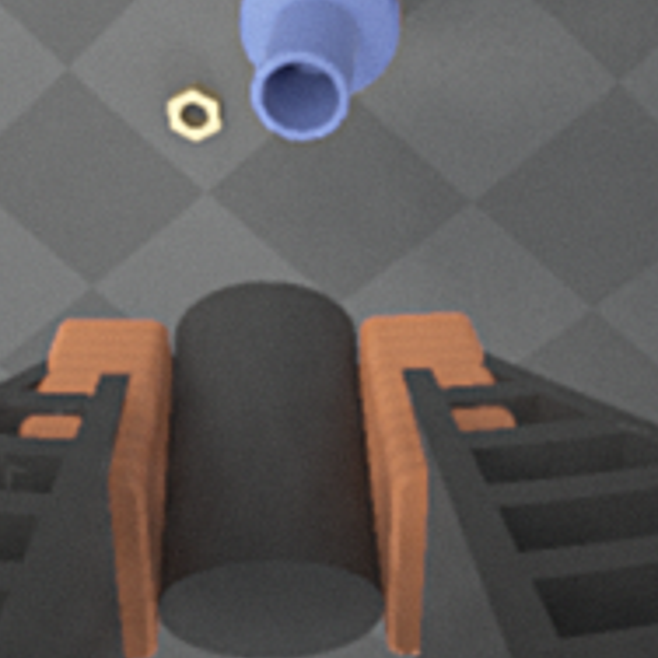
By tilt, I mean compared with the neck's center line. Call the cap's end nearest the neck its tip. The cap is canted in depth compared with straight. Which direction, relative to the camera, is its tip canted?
Toward the camera

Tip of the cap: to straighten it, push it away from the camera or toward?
Away

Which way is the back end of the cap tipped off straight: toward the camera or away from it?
The back end is tipped away from the camera.

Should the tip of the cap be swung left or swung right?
It should be swung right.

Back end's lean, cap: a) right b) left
a

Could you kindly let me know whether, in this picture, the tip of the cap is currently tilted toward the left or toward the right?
The tip is tilted toward the left.

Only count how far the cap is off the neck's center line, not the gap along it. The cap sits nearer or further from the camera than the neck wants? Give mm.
Further, 13.1 mm.
